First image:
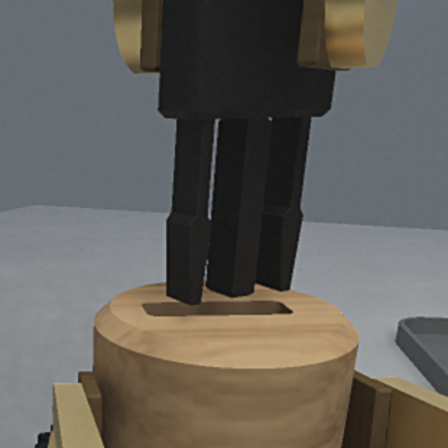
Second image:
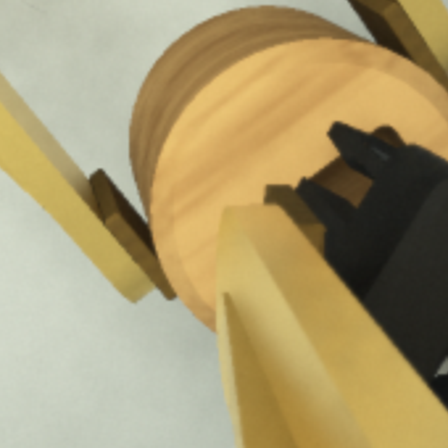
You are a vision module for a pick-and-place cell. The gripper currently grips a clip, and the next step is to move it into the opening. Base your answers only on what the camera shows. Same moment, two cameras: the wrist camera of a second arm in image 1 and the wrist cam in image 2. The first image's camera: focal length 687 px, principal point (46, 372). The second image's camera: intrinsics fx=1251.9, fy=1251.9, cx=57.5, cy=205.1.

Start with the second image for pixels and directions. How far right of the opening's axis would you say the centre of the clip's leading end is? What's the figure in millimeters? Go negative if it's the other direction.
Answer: -2.2

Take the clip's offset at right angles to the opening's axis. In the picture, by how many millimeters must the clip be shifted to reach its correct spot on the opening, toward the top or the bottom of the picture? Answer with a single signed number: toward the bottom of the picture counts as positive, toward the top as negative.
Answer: +0.8 mm

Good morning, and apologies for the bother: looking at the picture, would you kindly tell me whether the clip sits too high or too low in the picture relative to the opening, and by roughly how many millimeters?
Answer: Too high, by 0.8 mm

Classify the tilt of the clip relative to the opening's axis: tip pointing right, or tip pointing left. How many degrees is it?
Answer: 0 deg

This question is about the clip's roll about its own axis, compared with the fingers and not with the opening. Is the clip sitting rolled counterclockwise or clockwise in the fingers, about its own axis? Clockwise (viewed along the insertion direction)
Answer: clockwise

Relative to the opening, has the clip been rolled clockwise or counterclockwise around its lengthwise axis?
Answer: counterclockwise

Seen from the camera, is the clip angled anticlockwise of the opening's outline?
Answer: Yes
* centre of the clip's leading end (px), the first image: (228, 292)
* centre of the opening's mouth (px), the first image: (216, 308)
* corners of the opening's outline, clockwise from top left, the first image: (140, 302), (279, 300), (296, 314), (148, 316)
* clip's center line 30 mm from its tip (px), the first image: (248, 79)
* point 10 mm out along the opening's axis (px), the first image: (221, 244)
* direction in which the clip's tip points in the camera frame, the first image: [0.01, 0.93, 0.37]
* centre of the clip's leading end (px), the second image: (315, 202)
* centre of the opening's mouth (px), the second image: (327, 202)
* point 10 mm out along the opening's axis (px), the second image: (347, 225)
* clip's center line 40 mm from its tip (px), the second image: (413, 319)
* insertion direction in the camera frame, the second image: [-0.01, -0.25, 0.97]
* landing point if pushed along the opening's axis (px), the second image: (310, 196)
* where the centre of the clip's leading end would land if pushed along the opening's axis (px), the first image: (227, 311)
